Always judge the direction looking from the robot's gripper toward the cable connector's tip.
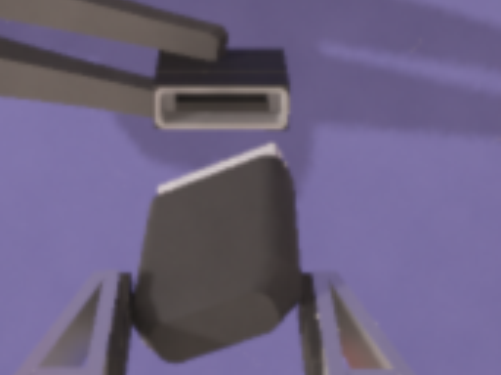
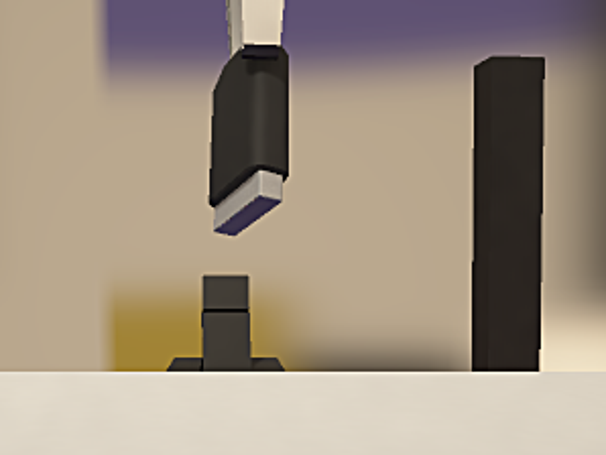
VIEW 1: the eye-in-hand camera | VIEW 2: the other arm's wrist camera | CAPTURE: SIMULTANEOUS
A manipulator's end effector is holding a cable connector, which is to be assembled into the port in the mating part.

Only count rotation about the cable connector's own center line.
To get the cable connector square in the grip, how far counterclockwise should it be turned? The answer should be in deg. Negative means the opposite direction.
-24
